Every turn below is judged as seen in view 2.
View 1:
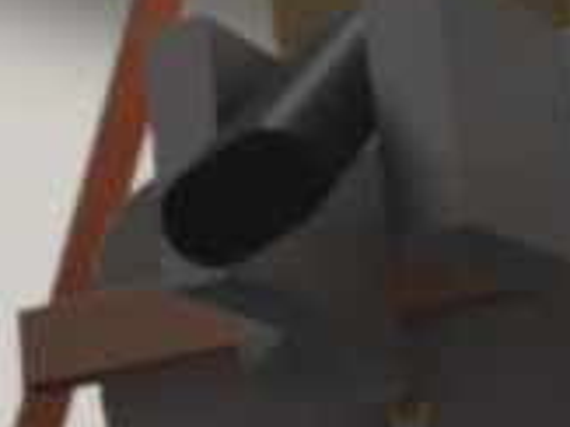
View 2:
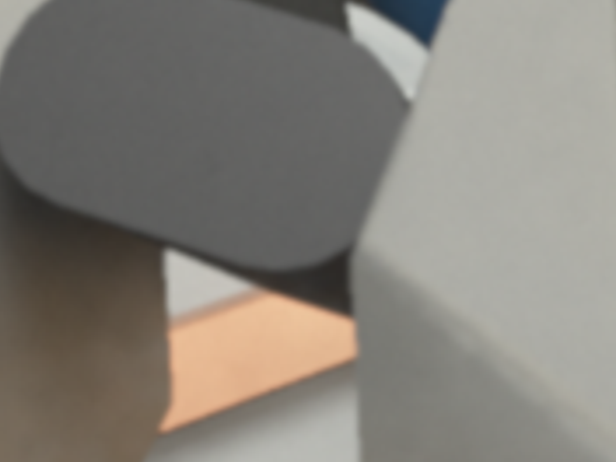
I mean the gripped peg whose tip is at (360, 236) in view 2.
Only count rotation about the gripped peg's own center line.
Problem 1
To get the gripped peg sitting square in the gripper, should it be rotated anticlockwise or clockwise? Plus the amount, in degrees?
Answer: anticlockwise, 17 degrees
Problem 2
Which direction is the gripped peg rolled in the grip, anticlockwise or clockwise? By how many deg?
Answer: clockwise, 17 degrees
